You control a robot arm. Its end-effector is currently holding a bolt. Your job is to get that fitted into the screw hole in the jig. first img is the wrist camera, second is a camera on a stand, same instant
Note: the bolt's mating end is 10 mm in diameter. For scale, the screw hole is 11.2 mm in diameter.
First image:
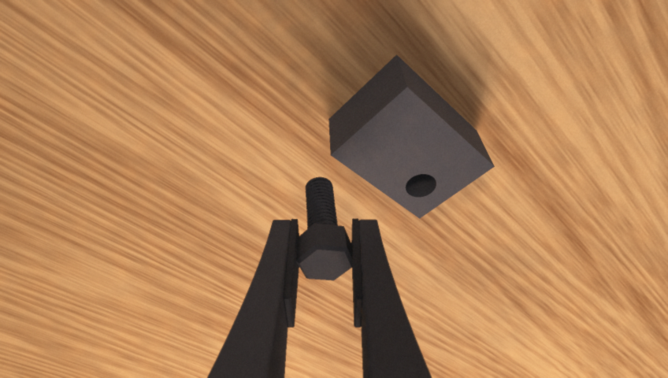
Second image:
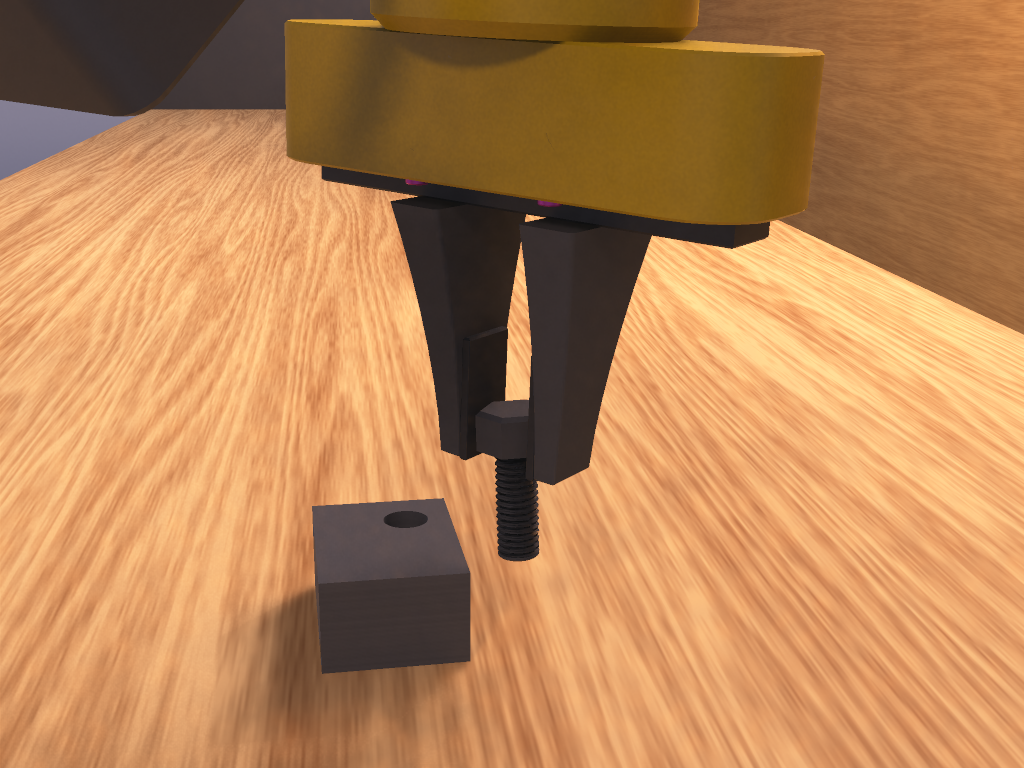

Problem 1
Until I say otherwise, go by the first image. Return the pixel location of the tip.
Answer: [319, 186]
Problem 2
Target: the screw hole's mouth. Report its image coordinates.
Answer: [420, 185]
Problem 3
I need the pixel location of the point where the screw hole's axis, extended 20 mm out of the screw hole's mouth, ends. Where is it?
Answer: [432, 226]
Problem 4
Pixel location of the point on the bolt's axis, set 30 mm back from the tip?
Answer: [324, 252]
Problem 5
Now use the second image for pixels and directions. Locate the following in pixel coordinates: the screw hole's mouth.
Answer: [405, 519]
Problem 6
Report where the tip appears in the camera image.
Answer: [518, 553]
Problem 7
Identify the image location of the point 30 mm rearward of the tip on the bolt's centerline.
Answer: [515, 430]
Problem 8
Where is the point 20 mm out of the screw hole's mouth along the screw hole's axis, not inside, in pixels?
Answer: [404, 443]
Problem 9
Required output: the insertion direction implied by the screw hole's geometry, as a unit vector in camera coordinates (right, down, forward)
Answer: [-0.01, 0.96, 0.28]
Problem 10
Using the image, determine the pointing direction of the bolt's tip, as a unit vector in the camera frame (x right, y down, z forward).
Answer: [0.03, 0.97, 0.26]
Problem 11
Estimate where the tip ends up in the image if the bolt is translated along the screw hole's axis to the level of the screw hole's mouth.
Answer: [518, 559]
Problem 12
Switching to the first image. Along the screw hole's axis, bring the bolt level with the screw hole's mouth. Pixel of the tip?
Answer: [319, 184]
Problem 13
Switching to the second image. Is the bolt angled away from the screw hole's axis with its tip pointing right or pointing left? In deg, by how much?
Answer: Right, 2°
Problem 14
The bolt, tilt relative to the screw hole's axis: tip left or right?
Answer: Right
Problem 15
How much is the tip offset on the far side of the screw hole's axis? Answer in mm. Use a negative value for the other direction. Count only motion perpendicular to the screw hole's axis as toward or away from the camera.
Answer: -25
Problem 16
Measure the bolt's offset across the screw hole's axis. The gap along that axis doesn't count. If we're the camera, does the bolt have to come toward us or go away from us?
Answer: away from us
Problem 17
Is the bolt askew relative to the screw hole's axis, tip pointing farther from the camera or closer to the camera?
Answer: Closer
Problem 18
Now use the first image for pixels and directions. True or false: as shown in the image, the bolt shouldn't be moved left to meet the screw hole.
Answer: True
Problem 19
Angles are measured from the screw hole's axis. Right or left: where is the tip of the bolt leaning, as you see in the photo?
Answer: left
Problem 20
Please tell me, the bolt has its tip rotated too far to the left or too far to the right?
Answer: Too far to the left.
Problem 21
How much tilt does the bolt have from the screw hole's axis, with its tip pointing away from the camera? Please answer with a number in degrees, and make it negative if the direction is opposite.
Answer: 0
